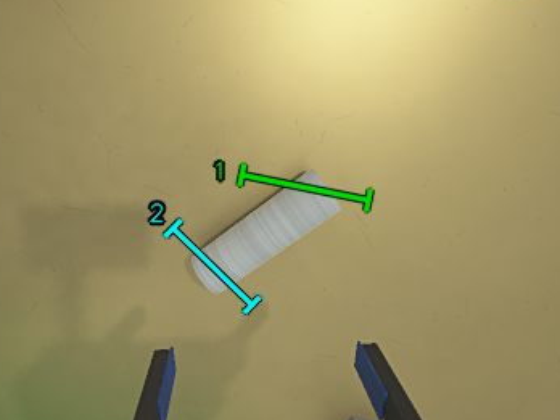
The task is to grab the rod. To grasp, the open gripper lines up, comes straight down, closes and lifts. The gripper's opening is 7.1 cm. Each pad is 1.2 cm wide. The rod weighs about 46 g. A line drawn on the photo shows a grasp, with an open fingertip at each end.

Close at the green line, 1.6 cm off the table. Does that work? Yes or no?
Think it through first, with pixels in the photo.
Open fingertips: (242, 175) and (368, 200)
Way in: clear.
The fingers overlap it by 1.2 cm from their tips.
They meet a corner or a slope.
That's too steep for friction to hold.
Answer: No
